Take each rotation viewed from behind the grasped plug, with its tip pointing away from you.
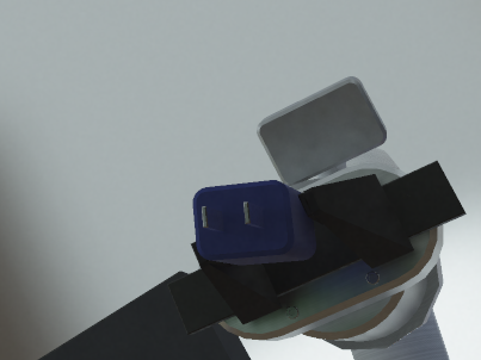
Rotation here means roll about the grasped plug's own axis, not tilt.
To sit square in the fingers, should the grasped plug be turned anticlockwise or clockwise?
Clockwise
